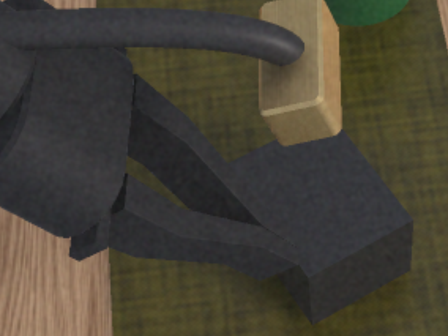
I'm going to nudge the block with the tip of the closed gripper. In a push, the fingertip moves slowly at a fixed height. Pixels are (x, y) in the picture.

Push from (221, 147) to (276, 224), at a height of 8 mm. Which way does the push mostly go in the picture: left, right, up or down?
down

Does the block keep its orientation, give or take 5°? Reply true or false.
false
